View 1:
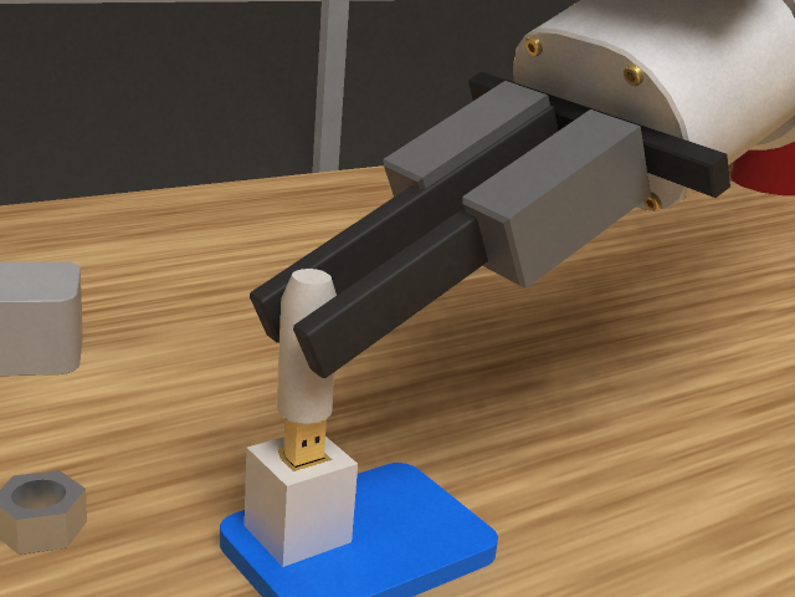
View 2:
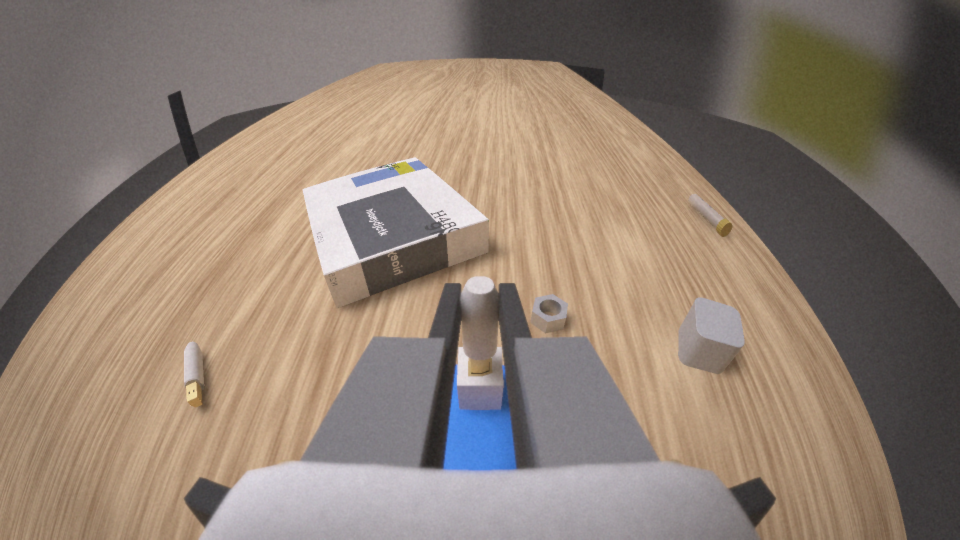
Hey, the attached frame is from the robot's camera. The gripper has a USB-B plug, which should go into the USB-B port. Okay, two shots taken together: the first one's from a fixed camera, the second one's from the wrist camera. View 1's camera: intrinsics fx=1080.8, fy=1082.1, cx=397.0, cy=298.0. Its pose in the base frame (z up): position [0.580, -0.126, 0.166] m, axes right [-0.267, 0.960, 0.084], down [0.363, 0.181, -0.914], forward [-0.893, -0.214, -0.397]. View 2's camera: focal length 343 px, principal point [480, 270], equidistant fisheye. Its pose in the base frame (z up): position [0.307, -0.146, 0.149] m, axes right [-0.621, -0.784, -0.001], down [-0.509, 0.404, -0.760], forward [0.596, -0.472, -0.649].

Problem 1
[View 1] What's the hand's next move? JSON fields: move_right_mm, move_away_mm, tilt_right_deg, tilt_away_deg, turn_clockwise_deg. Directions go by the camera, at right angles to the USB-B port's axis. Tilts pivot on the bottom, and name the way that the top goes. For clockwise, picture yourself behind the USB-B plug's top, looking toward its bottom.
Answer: {"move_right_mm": 0.1, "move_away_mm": 0.1, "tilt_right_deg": 0, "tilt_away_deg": 0, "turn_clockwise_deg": 0}

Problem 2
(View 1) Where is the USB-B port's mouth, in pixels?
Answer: [302, 455]

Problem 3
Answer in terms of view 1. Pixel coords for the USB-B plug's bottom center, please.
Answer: [301, 455]

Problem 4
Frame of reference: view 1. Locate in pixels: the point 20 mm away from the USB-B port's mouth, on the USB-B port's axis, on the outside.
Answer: [306, 381]

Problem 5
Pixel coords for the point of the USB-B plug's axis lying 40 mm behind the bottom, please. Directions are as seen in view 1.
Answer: [310, 301]

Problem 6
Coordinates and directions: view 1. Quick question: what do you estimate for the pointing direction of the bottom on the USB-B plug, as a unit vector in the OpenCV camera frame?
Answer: [-0.08, 0.91, 0.40]

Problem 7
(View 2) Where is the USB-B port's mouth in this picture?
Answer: [480, 365]

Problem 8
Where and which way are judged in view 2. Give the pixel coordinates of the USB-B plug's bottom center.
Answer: [480, 365]

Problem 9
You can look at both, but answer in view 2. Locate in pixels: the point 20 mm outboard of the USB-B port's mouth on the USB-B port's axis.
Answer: [480, 336]

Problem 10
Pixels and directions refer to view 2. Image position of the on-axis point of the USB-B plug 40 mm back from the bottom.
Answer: [479, 297]

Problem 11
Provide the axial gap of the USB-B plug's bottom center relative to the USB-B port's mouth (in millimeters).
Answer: 0 mm

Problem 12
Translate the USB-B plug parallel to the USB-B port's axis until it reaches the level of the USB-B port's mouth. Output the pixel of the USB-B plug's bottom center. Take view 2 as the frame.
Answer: [480, 365]

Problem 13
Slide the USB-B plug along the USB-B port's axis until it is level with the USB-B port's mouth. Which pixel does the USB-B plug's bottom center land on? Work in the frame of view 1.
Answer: [301, 455]

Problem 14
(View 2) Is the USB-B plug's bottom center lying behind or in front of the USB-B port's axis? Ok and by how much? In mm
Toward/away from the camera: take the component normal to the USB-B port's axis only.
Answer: 0 mm
